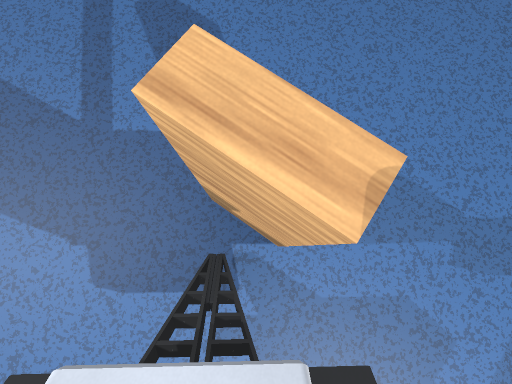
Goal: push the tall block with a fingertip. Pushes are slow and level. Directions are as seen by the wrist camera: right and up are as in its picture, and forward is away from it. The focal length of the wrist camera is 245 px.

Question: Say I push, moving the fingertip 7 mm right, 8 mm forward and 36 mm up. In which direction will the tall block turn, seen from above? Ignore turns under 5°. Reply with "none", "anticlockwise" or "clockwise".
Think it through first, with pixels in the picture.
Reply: The push goes from [217, 257] to [231, 192].
In the picture, it goes mostly up.
The center of mass is at [256, 189]. Projected to the push's height, it's at [254, 206].
The push's line passes left of the center of mass.
Pushing up, left of the center of mass, turns it clockwise.
Answer: clockwise
